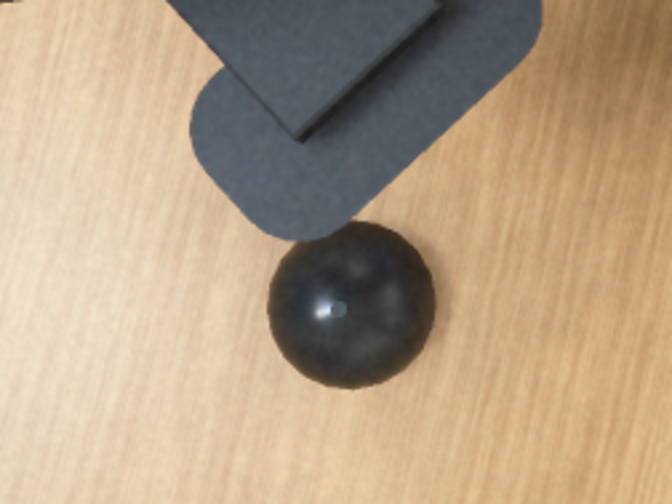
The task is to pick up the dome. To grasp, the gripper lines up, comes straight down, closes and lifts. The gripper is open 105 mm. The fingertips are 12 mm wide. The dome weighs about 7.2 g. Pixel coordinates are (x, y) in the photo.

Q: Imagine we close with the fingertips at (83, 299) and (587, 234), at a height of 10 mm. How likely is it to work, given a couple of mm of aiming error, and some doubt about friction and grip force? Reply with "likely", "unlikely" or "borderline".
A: unlikely
